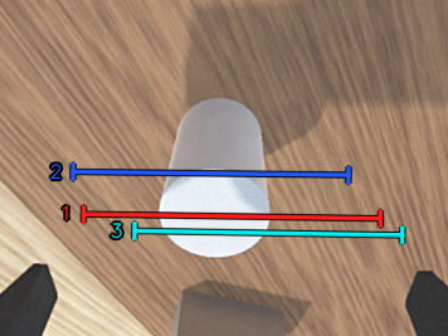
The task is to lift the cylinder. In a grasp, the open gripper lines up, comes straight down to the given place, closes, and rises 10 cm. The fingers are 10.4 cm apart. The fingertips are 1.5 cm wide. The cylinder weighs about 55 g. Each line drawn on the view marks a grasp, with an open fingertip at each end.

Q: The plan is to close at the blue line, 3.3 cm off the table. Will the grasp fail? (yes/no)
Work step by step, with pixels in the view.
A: Open fingertips: [73, 171] and [348, 175]
Way in: clear.
The fingers overlap it by 2.3 cm from their tips.
Width at the pads: 3.6 cm
Once gripped, the pads press on it head-on.
Weight: about 55 g
Center of mass: [217, 172], 0.2 cm horizontally from the middle of where it's gripped
The pads can hold that.
Answer: no
